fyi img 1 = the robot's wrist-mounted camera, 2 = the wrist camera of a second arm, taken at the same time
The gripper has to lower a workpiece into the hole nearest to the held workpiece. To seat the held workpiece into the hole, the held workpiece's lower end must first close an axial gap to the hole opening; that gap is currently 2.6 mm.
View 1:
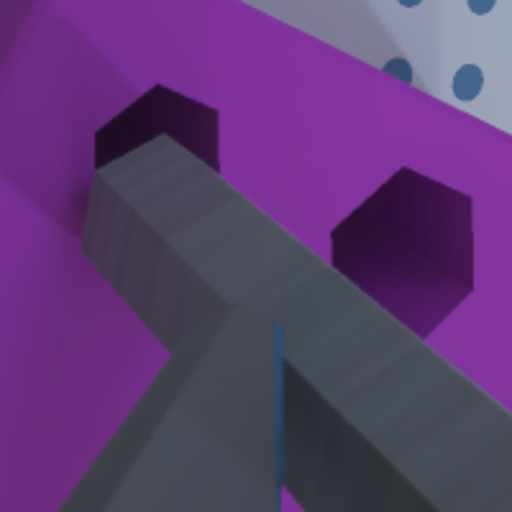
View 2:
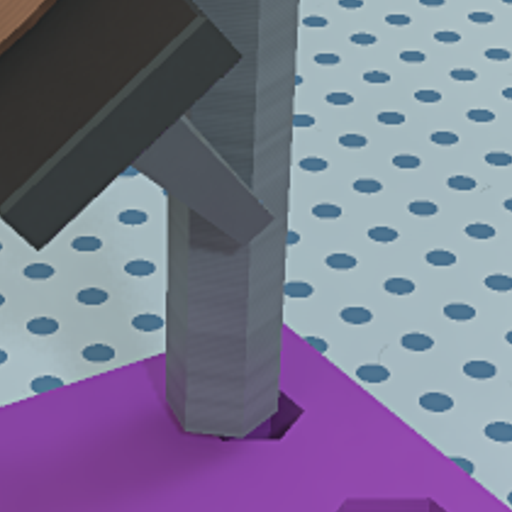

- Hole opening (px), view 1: (158, 159)
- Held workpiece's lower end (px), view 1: (149, 209)
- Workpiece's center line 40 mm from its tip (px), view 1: (394, 445)
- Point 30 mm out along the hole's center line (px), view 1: (314, 283)
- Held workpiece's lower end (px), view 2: (221, 404)
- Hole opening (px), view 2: (247, 411)
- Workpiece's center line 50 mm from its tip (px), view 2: (232, 43)
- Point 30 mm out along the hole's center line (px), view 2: (256, 202)
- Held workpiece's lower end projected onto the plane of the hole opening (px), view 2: (220, 421)
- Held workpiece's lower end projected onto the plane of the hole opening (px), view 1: (139, 200)
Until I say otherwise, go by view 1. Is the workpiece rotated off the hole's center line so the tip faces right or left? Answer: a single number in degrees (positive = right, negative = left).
-1
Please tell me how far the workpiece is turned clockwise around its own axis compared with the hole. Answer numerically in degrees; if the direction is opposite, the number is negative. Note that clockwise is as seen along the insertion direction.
12
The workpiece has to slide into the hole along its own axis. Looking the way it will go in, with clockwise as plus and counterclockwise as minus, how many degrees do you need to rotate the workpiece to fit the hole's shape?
-12°
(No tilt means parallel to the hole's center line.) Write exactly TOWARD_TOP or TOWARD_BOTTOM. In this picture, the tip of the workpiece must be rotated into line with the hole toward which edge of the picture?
TOWARD_BOTTOM
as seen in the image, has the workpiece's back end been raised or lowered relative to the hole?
it's been lowered.
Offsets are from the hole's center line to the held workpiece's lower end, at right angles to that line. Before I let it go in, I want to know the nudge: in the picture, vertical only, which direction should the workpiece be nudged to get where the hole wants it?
Up
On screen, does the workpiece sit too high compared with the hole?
No
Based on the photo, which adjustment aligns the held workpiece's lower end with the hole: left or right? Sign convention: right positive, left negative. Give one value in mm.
1.9
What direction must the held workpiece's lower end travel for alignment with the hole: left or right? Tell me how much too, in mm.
Right, 1.9 mm
